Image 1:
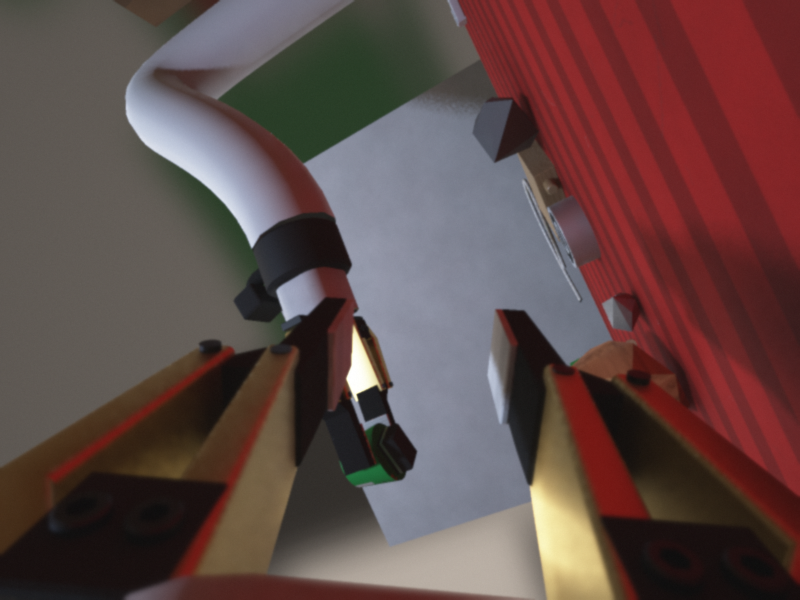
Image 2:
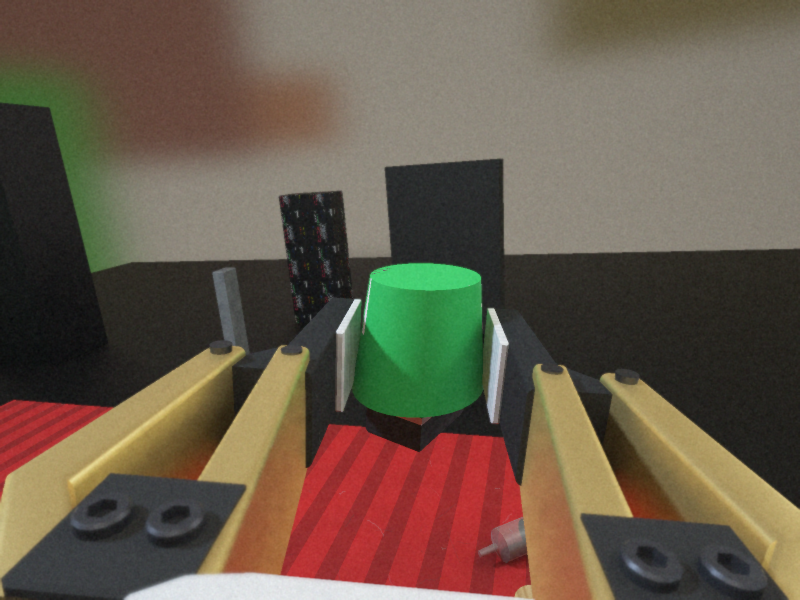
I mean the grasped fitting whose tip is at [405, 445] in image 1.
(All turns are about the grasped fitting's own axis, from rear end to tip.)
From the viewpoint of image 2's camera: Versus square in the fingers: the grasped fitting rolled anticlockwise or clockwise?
Clockwise
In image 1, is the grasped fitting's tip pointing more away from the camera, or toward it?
Toward
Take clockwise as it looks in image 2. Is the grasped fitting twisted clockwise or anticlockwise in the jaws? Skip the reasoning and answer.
Clockwise
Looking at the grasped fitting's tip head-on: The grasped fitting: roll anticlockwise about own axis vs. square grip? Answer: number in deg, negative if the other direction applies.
28
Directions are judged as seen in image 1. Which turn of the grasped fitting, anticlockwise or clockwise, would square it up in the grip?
Clockwise
